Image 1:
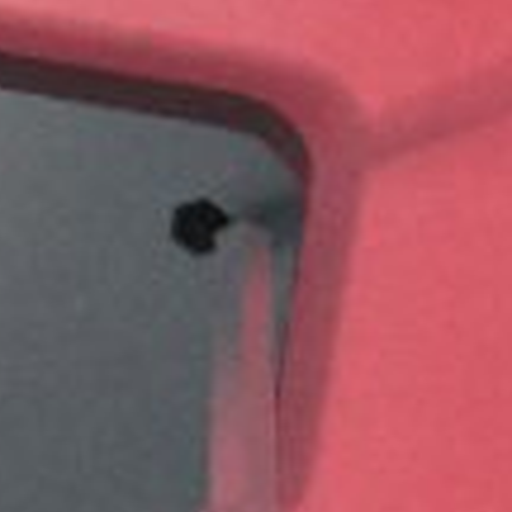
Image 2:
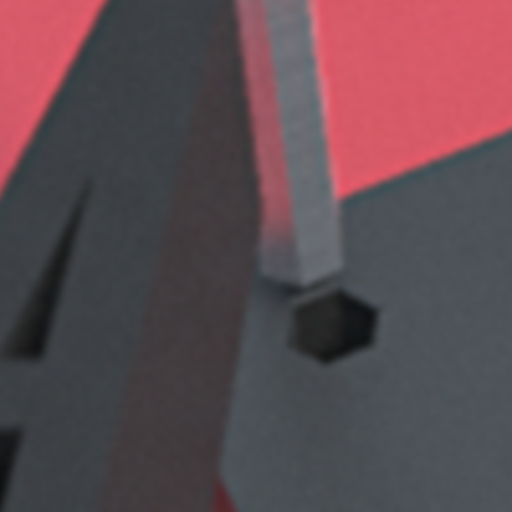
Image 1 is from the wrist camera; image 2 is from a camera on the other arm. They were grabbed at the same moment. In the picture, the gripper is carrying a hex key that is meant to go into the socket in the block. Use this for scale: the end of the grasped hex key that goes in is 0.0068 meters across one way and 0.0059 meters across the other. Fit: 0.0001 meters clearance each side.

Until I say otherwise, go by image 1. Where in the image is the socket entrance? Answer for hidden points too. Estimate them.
(201, 228)
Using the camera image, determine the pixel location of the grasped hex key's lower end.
(243, 244)
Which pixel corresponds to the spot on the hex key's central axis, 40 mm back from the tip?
(243, 472)
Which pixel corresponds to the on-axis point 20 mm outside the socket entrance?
(170, 319)
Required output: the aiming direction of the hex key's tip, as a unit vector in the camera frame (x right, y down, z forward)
[0.00, -0.56, 0.83]
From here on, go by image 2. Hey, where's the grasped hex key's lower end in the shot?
(303, 259)
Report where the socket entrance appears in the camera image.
(332, 322)
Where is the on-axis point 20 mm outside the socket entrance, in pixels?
(308, 143)
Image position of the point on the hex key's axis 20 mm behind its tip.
(276, 49)
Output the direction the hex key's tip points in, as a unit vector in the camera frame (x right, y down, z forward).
[0.02, 0.86, 0.52]
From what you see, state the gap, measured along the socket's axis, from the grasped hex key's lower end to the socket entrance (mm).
2 mm
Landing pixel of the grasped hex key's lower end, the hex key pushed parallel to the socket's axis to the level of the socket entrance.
(306, 277)
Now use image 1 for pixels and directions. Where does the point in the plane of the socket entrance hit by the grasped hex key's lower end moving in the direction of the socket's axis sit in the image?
(245, 236)
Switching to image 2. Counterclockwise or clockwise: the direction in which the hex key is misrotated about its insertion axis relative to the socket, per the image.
counterclockwise
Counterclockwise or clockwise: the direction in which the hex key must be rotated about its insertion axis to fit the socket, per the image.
clockwise
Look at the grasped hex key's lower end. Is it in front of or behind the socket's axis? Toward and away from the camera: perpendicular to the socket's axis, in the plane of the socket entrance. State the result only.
Behind
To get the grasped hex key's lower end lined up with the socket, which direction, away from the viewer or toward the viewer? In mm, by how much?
Toward, 5 mm
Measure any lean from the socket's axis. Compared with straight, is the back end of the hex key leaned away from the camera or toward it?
Away from the camera
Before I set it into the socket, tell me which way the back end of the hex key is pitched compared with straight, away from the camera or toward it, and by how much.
Away from the camera by 8.7°
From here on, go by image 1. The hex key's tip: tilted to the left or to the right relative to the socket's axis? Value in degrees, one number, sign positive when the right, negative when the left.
-8.6
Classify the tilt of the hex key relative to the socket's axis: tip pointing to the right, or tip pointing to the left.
Left
